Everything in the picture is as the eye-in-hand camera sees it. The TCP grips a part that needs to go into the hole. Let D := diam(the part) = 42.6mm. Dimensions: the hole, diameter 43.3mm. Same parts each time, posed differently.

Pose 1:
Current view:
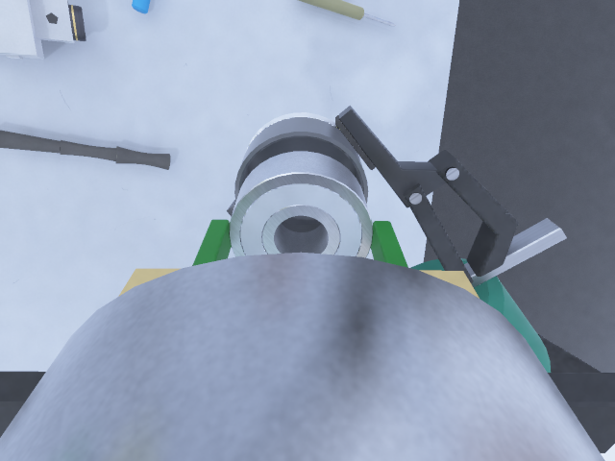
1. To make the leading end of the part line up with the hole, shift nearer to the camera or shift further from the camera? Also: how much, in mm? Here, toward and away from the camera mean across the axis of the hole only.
0.0 mm
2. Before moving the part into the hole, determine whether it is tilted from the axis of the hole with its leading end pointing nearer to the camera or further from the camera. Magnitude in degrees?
0°
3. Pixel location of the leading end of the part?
[301, 212]
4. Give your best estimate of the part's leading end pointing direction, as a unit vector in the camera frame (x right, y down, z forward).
[-0.01, -0.55, 0.84]
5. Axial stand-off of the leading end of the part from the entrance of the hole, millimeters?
10.7 mm

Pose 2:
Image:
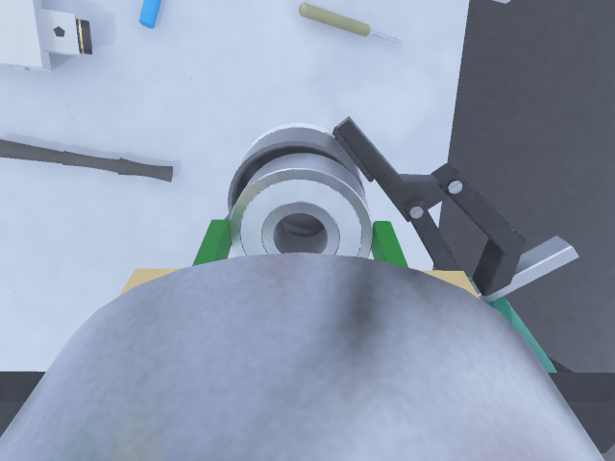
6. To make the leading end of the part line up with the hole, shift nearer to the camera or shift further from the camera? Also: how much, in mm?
0.0 mm
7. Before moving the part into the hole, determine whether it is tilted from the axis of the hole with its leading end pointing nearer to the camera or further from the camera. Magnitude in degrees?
Further, 3°
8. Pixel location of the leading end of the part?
[304, 215]
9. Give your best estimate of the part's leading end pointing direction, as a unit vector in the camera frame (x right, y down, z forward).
[0.06, -0.45, 0.89]
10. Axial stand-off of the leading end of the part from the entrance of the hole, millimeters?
4.3 mm

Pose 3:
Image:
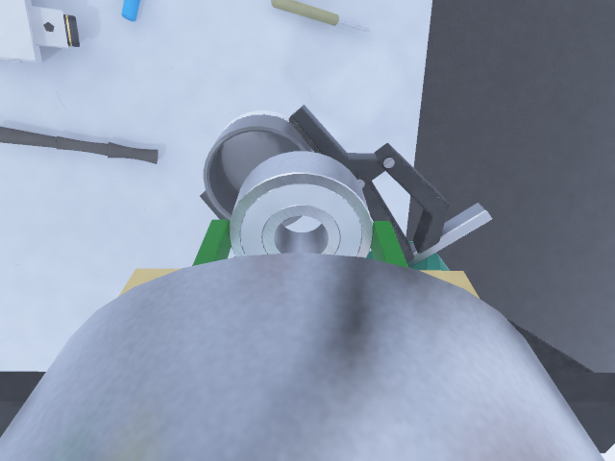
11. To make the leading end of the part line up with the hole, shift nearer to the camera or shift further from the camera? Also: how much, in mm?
Further, 7.7 mm
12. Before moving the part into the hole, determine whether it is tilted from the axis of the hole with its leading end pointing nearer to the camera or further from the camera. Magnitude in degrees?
0°
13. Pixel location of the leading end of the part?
[301, 212]
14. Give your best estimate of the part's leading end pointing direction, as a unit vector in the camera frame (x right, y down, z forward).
[-0.01, -0.55, 0.84]
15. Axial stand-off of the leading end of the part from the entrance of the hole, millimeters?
33.5 mm

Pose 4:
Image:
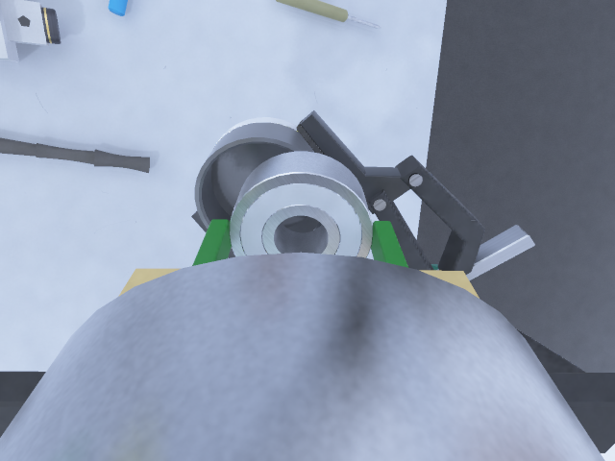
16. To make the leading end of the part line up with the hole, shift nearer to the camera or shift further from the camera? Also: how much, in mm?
Further, 2.8 mm
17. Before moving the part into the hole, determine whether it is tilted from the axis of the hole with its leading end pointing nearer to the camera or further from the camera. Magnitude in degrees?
0°
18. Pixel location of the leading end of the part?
[302, 212]
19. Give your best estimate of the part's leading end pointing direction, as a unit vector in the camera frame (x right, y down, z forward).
[0.01, -0.54, 0.84]
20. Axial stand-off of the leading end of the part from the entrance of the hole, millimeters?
8.0 mm

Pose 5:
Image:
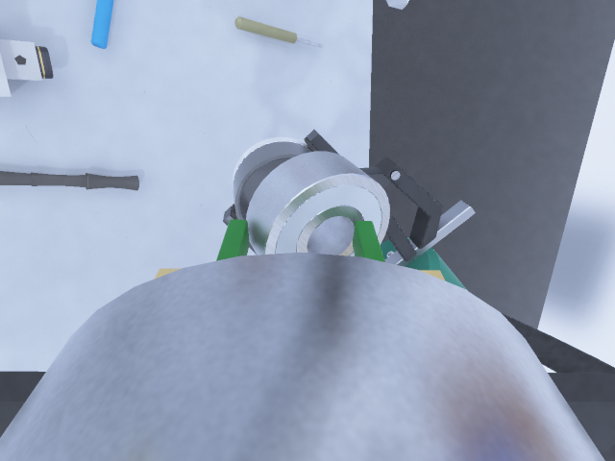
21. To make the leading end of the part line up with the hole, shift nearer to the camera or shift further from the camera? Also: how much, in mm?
Further, 19.0 mm
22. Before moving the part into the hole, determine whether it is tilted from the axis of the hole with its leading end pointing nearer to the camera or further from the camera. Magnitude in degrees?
Nearer, 8°
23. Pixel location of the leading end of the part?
[308, 212]
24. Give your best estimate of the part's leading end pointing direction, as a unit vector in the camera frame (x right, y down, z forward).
[-0.44, -0.54, 0.71]
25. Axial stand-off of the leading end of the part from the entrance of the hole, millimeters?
43.0 mm

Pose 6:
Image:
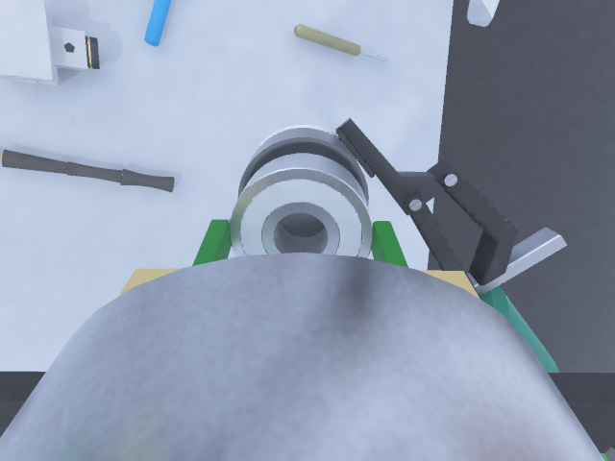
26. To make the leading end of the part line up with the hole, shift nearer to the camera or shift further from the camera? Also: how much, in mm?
Further, 0.2 mm
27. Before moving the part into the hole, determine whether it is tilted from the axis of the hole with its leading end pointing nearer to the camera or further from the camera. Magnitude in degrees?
0°
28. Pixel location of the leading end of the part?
[303, 216]
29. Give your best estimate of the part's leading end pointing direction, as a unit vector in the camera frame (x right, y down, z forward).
[0.05, -0.44, 0.90]
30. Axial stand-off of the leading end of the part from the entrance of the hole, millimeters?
11.8 mm

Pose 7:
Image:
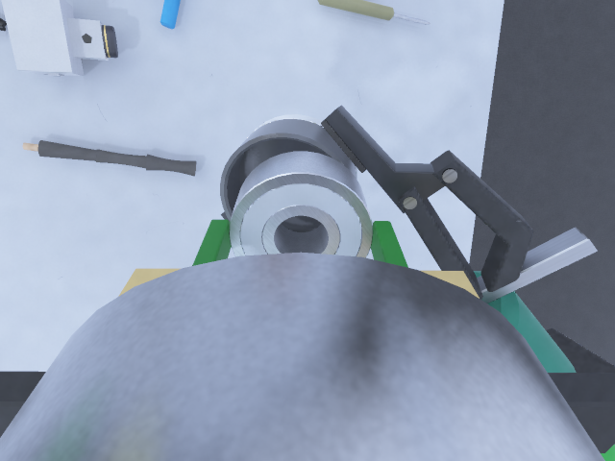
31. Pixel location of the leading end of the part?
[301, 212]
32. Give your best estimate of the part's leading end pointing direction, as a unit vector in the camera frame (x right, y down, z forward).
[-0.01, -0.55, 0.84]
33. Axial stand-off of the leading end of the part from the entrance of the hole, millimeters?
5.6 mm

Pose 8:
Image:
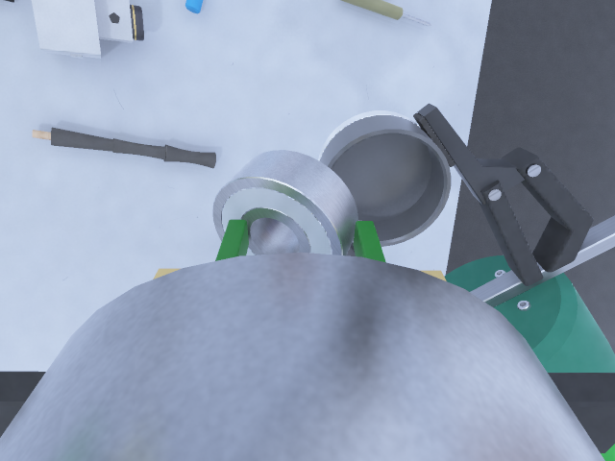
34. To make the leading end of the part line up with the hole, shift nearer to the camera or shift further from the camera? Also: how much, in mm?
Further, 8.7 mm
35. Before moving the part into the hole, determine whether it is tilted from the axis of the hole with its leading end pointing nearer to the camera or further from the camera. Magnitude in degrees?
Nearer, 3°
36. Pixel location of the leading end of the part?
[295, 209]
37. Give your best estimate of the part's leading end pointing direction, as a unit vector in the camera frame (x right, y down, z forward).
[0.37, -0.61, 0.70]
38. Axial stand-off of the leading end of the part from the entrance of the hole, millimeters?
14.1 mm
